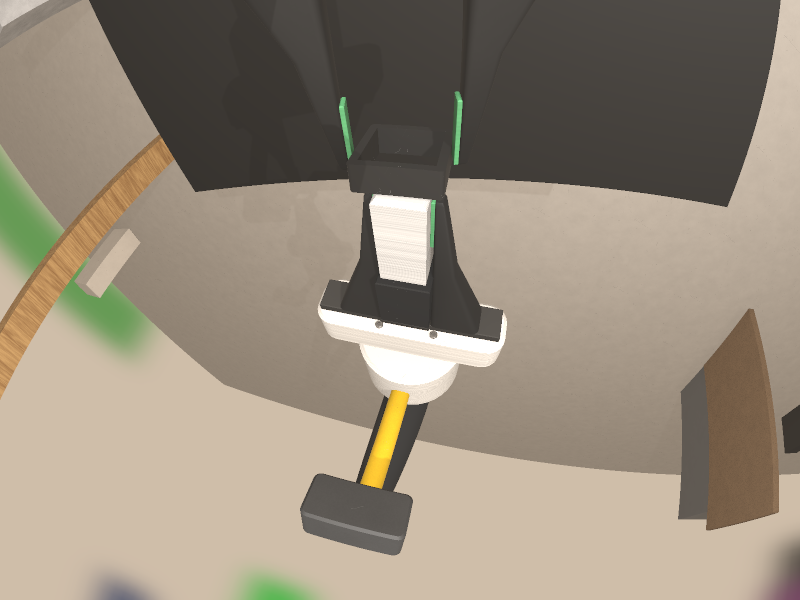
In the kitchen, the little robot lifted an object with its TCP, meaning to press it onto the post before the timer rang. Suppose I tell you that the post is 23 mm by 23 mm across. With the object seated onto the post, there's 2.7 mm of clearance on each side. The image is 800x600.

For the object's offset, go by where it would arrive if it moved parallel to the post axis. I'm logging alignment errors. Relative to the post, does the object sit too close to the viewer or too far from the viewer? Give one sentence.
It sits too far from the viewer.
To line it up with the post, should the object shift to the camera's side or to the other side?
the camera's side
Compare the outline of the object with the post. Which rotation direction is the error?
Counterclockwise
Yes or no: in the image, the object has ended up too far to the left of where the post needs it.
No
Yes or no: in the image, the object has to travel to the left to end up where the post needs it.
Yes
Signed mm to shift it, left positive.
0.6 mm
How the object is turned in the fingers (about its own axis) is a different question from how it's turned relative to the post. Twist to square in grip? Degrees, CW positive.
-13°
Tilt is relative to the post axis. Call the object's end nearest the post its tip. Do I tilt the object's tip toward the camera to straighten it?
No.
